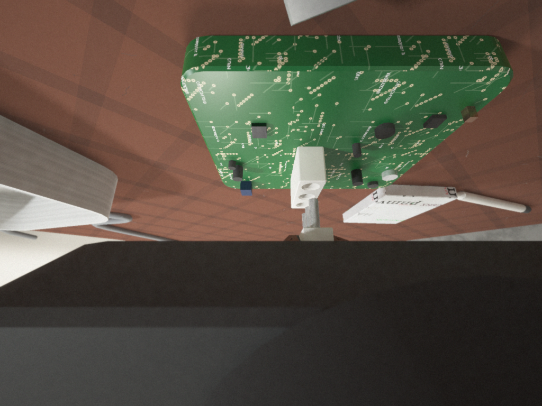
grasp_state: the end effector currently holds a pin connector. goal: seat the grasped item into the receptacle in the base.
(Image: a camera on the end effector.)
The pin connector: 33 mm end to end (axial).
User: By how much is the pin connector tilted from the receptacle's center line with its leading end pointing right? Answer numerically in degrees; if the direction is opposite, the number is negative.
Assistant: 0
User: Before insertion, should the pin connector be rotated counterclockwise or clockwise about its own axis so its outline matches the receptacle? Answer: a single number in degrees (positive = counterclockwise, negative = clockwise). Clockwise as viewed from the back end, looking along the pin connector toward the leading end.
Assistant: 0
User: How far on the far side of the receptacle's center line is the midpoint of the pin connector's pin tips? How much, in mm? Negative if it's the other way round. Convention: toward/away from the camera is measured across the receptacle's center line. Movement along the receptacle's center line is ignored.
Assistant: 16.2
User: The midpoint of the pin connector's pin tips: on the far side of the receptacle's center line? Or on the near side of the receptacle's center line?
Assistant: far side
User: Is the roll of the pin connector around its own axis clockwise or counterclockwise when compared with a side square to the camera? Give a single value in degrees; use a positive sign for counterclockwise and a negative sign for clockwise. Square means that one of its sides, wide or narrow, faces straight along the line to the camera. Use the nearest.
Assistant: -10
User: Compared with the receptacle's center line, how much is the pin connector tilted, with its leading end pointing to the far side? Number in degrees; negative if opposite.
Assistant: 0
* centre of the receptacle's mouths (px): (306, 196)
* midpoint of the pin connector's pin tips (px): (309, 207)
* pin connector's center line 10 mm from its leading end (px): (310, 225)
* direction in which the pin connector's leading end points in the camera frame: [0.00, -0.94, 0.34]
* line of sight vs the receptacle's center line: 69°
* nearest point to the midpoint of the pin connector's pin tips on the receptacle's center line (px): (306, 197)
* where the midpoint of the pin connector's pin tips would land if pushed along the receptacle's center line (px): (309, 207)
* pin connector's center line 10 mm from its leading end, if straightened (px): (310, 225)
